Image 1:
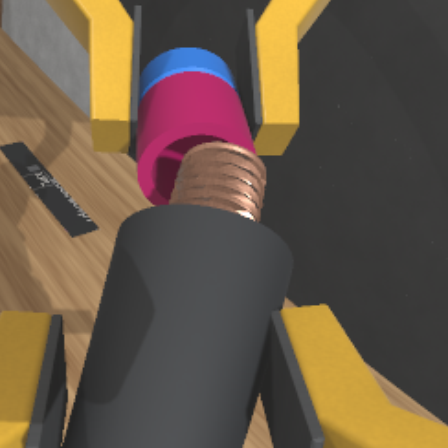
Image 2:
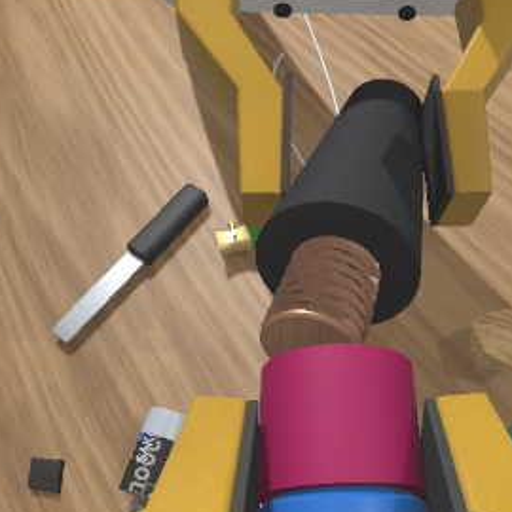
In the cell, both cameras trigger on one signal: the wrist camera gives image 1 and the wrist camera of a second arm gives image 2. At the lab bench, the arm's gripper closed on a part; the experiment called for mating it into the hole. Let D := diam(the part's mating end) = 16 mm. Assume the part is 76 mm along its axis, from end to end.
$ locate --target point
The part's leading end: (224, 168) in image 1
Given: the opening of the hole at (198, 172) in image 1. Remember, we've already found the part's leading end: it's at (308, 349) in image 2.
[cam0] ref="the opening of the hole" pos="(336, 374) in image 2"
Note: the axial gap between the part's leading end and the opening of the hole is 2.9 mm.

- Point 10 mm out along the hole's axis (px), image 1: (203, 206)
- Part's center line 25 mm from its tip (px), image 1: (196, 286)
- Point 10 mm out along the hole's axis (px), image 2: (334, 317)
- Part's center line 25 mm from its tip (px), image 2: (343, 247)
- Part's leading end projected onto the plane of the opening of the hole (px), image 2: (308, 366)
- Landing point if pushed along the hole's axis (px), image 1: (222, 159)

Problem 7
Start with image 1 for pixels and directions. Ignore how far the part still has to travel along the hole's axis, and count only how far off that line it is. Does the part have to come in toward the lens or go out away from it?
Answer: out

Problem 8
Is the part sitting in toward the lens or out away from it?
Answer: in

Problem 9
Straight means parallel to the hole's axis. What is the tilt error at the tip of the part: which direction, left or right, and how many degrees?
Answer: Right, 18.0°

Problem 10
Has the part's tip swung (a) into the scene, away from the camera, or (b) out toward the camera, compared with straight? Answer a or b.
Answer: b

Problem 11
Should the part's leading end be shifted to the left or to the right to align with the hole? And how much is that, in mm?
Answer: 4.8 mm left

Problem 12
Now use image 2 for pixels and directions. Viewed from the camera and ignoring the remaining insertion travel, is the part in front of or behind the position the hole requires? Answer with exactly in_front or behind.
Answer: in_front
